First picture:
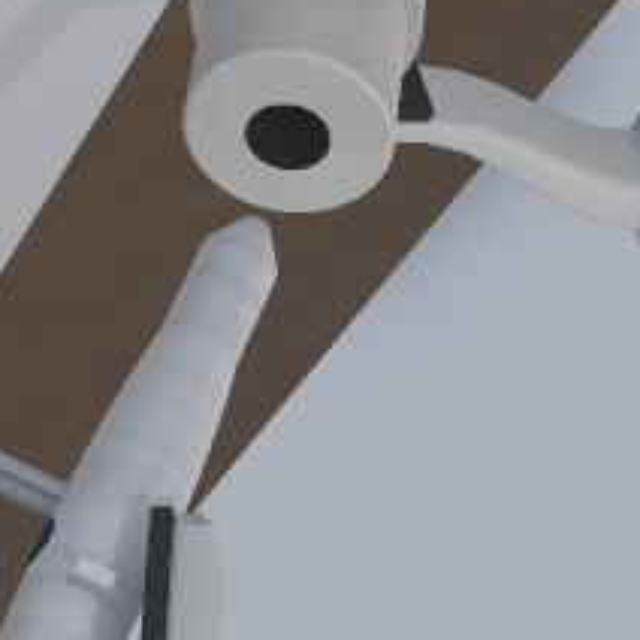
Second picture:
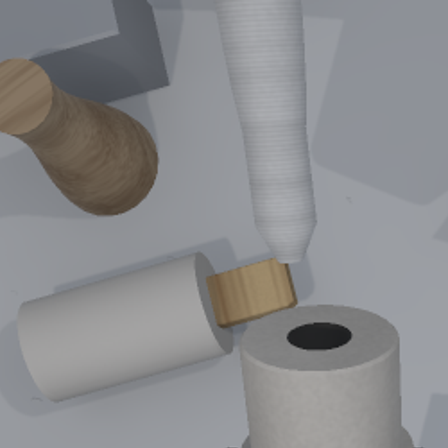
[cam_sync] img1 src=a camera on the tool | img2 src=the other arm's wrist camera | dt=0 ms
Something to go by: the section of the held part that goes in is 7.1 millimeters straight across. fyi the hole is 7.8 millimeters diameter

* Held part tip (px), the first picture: (254, 227)
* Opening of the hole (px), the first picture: (287, 137)
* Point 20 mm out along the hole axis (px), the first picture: (263, 303)
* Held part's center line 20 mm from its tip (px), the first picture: (175, 396)
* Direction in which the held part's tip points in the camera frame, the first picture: [0.31, -0.81, 0.51]
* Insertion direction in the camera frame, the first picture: [0.09, -0.84, 0.54]
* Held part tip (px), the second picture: (290, 261)
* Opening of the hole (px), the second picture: (319, 336)
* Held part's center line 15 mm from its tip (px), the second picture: (273, 126)
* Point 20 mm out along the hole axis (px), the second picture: (307, 171)
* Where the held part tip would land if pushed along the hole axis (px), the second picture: (296, 331)
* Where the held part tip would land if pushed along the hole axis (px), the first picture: (266, 156)

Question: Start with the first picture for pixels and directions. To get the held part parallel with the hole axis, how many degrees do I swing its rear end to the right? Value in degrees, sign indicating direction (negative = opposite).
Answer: 13

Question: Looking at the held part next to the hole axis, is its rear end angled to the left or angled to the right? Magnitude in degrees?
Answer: Left, 13°

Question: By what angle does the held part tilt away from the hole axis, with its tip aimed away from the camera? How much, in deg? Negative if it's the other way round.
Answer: -3

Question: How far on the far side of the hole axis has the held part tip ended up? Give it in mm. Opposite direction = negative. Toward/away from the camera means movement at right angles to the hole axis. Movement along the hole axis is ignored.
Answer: 3

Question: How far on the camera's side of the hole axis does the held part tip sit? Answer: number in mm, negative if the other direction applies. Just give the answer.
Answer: -3

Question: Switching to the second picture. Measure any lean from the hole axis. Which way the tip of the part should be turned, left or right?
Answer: It should be turned to the left.

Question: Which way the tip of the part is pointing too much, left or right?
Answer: It points too much to the right.
